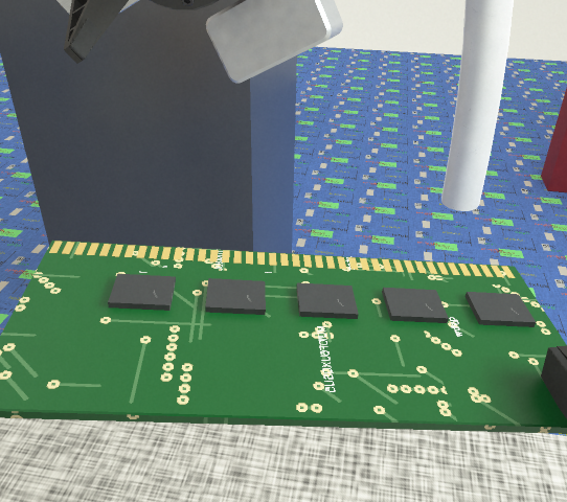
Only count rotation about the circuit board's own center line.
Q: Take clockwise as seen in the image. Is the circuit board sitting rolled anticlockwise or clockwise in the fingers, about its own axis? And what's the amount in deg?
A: Clockwise, 5°
